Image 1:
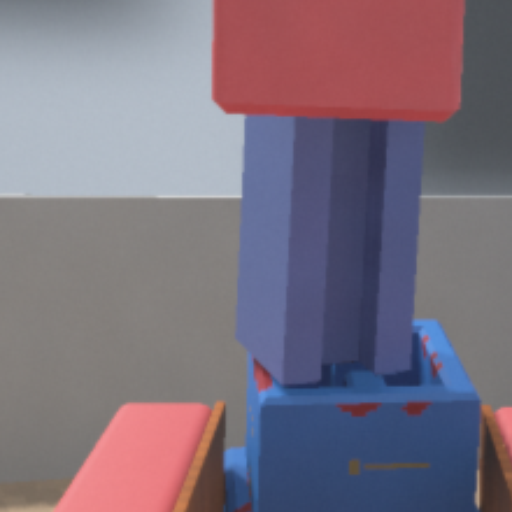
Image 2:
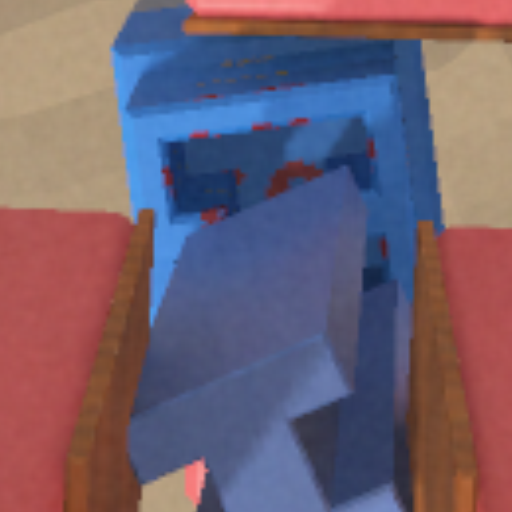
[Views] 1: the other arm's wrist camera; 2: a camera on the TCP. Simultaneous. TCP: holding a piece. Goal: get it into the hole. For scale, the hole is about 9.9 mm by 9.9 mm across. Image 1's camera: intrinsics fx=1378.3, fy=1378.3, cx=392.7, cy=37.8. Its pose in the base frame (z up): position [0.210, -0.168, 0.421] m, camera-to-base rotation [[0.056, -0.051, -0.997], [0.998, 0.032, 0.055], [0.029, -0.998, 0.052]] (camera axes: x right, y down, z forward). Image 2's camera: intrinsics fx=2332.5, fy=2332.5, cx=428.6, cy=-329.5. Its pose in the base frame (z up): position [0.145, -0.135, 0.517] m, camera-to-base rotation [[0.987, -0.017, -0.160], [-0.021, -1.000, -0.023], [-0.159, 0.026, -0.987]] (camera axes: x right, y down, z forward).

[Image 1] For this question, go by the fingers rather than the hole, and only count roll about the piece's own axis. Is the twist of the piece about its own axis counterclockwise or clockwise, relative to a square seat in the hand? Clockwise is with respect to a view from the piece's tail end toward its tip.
Counterclockwise

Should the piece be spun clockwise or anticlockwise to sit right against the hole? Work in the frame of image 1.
clockwise

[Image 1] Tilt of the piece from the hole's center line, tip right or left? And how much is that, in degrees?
1° left

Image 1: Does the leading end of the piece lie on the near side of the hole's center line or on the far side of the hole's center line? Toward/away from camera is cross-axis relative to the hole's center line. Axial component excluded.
Near side
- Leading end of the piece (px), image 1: (320, 356)
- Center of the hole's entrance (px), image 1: (358, 355)
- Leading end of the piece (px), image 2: (302, 279)
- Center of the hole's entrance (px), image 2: (277, 228)
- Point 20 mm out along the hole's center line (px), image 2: (262, 355)
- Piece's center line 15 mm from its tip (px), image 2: (286, 371)
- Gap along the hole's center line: 0.03 cm
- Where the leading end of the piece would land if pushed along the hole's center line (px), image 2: (302, 277)
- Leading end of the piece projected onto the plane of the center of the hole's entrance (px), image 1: (320, 361)
